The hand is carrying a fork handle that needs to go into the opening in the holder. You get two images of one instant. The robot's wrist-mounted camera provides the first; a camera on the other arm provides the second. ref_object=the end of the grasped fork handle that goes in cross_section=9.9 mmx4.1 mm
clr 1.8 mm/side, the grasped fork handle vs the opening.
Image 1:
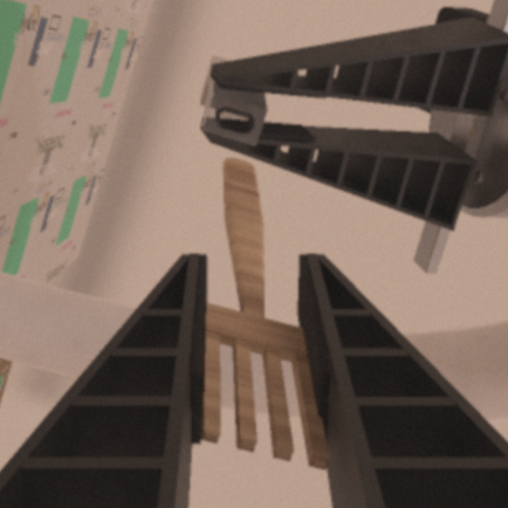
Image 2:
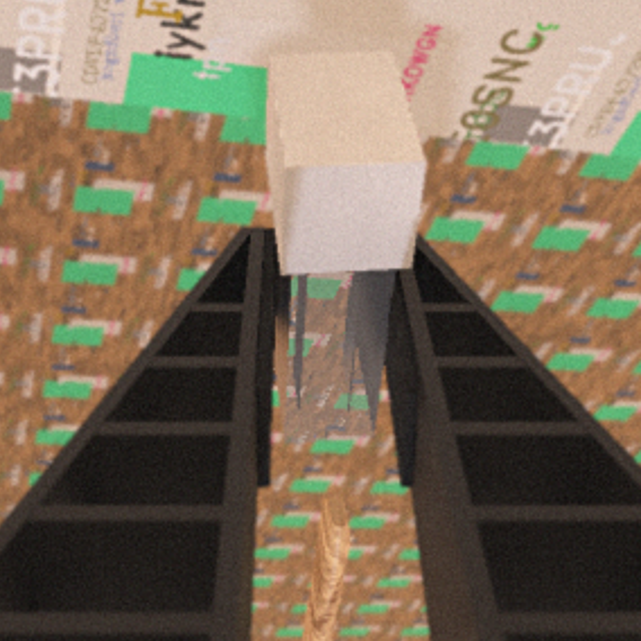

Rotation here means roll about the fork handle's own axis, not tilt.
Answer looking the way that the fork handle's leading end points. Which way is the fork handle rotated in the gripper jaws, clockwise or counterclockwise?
Clockwise
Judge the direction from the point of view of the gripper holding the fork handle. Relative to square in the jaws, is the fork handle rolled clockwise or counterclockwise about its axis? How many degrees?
17° clockwise
